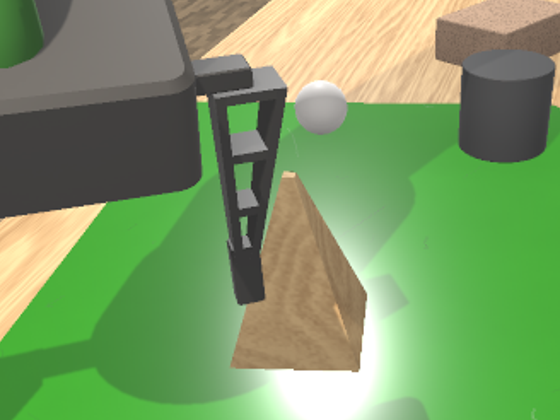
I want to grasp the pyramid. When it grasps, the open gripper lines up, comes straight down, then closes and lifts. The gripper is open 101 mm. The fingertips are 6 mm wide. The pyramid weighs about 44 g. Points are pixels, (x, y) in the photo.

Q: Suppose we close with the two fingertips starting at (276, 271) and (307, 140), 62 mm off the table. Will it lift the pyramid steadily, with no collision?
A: Yes
